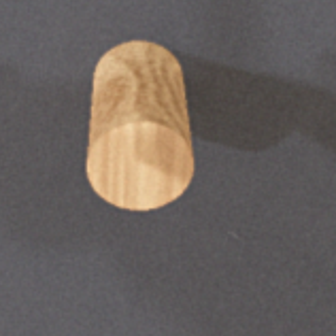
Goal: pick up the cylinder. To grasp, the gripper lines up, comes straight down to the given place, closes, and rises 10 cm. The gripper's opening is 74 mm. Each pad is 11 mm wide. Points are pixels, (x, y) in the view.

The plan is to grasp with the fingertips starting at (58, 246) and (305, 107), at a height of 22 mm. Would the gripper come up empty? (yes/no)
yes
